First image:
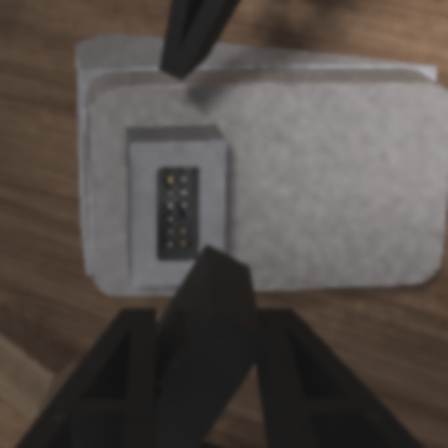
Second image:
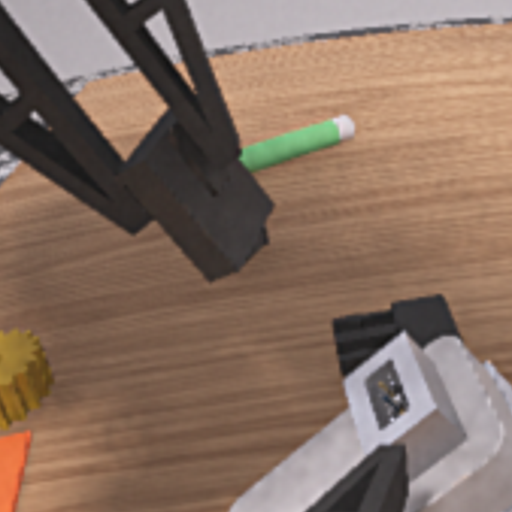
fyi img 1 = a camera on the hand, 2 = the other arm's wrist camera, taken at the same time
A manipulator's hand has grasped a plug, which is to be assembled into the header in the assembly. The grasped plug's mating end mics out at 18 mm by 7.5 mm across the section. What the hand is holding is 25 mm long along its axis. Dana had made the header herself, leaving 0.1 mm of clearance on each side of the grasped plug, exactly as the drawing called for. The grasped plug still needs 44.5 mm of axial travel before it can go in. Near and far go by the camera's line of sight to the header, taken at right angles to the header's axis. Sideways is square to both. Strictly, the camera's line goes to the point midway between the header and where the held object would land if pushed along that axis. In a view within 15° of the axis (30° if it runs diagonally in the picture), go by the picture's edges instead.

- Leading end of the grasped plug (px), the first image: (197, 305)
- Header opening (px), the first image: (178, 214)
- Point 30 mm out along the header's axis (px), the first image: (201, 277)
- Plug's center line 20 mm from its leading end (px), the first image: (201, 369)
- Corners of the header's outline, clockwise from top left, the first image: (156, 167), (200, 165), (198, 260), (157, 262)
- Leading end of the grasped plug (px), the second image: (243, 243)
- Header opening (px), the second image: (385, 393)
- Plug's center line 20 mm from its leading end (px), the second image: (172, 156)
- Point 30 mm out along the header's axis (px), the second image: (285, 300)
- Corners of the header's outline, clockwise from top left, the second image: (363, 379), (391, 357), (410, 408), (380, 432)
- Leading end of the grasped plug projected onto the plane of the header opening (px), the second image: (398, 390)
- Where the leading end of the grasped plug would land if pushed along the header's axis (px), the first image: (163, 205)

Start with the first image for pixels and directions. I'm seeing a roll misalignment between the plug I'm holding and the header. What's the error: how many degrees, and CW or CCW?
29.6° CW

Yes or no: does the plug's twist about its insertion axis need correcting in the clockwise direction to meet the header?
No

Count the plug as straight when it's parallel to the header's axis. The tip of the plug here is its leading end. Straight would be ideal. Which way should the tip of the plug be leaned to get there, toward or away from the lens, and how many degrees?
Toward the lens, 2.5°

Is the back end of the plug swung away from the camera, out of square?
No

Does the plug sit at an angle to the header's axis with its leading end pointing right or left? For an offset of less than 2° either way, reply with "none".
Right

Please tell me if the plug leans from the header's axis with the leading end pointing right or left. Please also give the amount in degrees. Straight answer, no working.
Right, 6.0°

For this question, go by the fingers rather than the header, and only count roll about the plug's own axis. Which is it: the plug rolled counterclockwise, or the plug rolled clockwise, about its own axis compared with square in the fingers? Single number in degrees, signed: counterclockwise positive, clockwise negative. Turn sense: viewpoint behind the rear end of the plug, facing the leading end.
-29.6

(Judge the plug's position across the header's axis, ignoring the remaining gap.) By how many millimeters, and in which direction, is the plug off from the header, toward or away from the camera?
3 mm toward the camera
